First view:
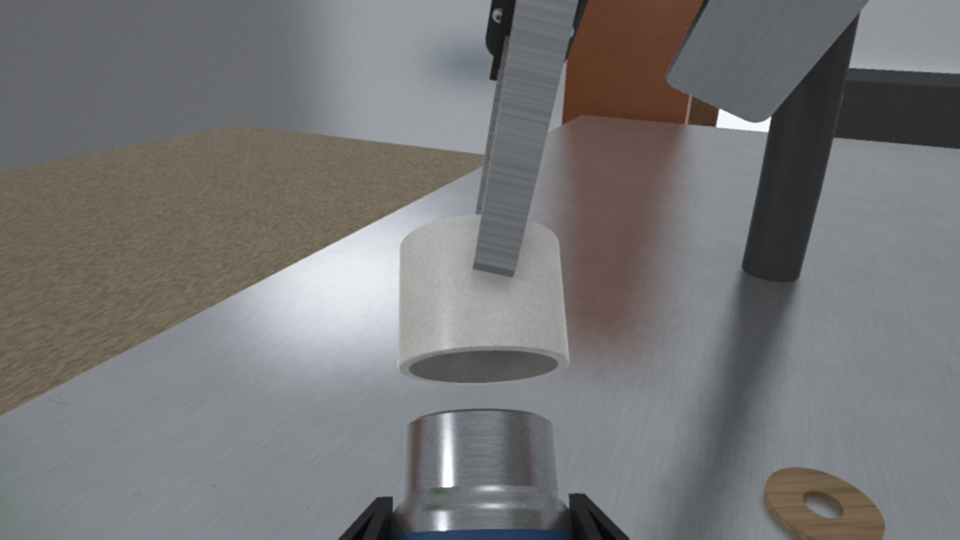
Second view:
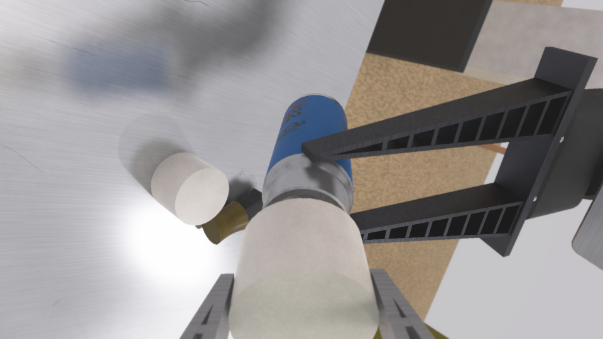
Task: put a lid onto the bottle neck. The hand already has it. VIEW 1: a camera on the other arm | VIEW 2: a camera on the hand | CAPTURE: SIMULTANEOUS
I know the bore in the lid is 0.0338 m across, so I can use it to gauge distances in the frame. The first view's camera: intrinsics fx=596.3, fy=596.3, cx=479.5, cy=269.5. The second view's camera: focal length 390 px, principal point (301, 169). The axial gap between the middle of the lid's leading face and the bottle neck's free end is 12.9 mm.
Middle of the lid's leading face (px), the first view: (483, 368)
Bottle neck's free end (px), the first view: (479, 425)
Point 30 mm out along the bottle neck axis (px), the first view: (477, 299)
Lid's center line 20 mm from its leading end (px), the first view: (480, 285)
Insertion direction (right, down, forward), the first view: [0.02, 0.89, -0.45]
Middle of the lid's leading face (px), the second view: (301, 247)
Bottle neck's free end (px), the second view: (304, 226)
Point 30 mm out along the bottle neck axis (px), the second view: (297, 289)
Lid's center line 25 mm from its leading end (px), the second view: (303, 310)
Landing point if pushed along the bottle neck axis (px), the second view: (304, 223)
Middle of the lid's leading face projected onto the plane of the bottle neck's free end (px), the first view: (484, 426)
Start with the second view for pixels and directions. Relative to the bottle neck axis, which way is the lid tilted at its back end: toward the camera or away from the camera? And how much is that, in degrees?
Away, 1°
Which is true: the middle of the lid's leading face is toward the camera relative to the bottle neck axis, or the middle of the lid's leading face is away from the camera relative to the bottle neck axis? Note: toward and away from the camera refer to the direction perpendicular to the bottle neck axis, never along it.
Toward
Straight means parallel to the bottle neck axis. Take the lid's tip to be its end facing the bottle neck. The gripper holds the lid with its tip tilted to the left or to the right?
The tip is tilted to the left.
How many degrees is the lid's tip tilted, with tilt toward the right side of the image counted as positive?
-5°
